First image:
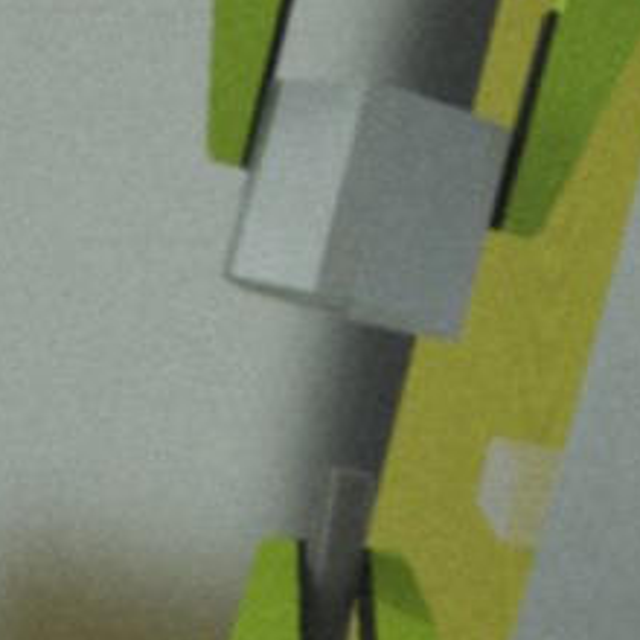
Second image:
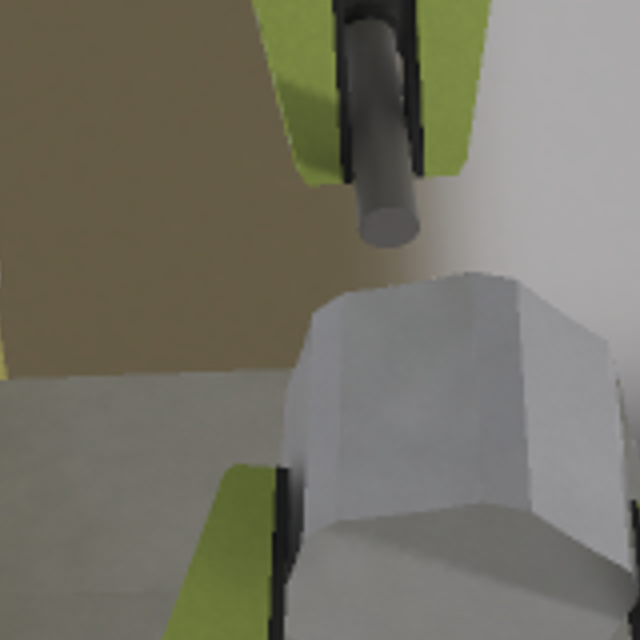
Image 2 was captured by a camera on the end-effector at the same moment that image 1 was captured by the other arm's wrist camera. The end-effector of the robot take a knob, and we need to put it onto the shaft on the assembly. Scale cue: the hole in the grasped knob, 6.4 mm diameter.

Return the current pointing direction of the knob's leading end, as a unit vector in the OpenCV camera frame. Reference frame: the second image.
[0.08, -0.69, 0.72]

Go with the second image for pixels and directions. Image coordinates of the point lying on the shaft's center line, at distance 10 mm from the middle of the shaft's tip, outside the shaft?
(398, 306)

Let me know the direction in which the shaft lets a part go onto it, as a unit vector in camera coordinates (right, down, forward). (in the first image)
[-0.17, 0.98, -0.07]

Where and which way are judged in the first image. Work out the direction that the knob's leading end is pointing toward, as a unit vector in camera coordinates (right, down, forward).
[-0.25, 0.97, -0.06]

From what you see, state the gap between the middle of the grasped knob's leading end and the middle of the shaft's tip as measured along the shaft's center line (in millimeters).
18

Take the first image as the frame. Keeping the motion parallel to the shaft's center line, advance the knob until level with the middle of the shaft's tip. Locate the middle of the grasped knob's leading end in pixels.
(316, 466)

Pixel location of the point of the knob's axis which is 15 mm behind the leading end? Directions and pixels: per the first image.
(372, 186)

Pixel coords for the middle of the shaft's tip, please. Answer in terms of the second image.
(389, 228)

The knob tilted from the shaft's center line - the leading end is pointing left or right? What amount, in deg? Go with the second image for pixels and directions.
5° right

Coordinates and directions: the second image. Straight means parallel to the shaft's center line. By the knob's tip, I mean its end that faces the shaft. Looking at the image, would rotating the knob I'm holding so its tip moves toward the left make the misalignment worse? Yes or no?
No

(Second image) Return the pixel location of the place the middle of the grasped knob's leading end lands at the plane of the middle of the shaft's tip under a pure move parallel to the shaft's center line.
(426, 228)

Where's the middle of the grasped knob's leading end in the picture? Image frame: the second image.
(447, 376)

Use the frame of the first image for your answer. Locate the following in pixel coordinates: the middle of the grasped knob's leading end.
(341, 310)

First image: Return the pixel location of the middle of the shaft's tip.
(348, 471)

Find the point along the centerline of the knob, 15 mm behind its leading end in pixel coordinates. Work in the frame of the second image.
(450, 516)
